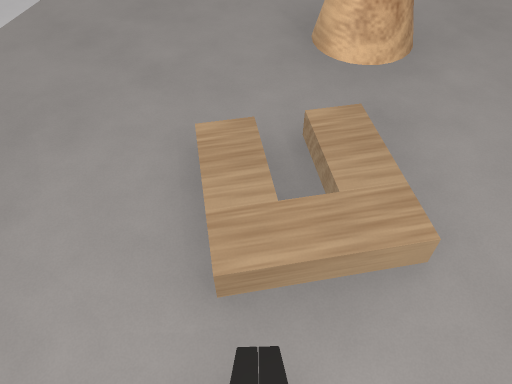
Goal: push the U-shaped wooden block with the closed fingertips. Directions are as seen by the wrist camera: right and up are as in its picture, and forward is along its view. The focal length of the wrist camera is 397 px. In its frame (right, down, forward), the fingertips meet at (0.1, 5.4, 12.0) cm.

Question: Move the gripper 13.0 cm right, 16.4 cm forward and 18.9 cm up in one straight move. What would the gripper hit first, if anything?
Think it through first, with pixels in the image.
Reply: Path of the gripper's tip: (258, 370) to (438, 3)
Height above the table: 0.7 cm to 0.7 cm
After 3.0 cm, a finger hits the U-shaped wooden block at (279, 269).
Answer: The U-shaped wooden block

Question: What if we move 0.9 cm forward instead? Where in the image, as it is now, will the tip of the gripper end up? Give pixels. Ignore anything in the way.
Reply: (258, 358)

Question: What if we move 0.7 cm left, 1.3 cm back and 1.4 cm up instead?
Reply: (232, 340)
